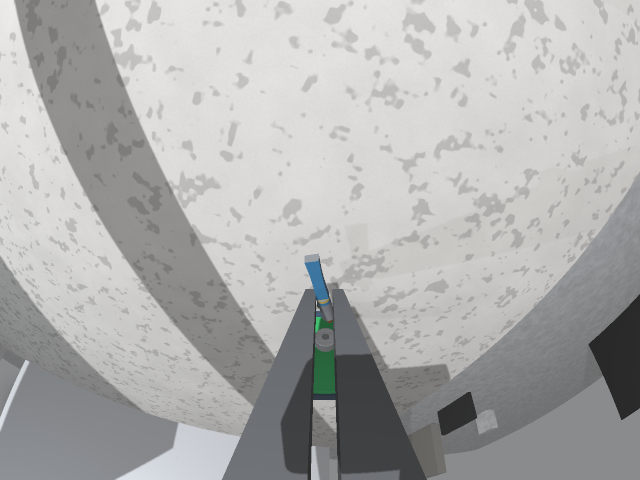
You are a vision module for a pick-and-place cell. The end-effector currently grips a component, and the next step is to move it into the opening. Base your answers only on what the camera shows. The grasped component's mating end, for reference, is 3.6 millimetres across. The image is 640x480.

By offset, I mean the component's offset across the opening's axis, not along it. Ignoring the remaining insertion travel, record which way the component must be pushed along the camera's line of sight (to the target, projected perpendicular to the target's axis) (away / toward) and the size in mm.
Toward, 4 mm

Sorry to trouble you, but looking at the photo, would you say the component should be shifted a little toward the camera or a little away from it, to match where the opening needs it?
toward

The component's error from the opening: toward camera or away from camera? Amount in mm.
Away from camera, 4 mm.

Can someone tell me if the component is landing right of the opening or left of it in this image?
It's landing right of it.

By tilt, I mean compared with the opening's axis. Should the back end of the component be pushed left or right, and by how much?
Right, 11°

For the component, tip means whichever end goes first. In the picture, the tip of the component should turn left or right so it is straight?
left

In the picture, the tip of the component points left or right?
right
